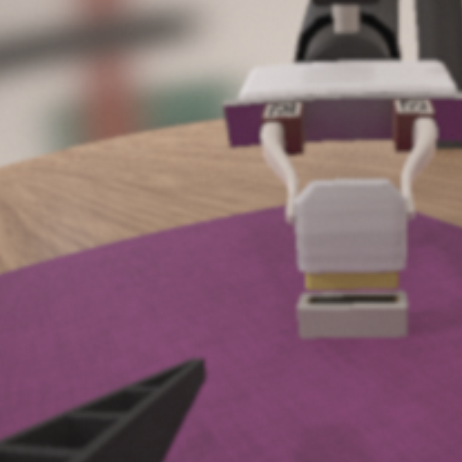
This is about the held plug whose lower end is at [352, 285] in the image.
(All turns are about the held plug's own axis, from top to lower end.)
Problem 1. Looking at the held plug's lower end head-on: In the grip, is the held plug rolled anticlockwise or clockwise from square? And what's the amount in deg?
2° anticlockwise
